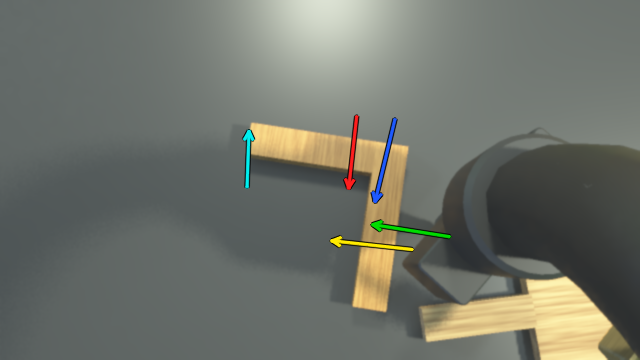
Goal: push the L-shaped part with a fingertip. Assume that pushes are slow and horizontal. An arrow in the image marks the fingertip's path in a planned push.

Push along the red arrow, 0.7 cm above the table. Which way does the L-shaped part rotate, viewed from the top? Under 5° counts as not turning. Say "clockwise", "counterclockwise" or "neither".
neither
